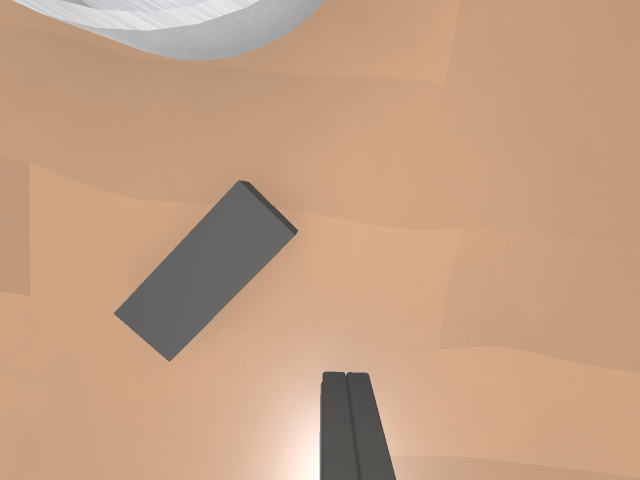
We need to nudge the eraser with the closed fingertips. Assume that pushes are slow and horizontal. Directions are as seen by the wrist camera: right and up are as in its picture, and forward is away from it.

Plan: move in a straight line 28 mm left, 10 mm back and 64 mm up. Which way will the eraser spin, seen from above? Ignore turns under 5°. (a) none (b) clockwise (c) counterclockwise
c

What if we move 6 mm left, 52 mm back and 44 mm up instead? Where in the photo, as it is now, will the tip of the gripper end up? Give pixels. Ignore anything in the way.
(332, 286)
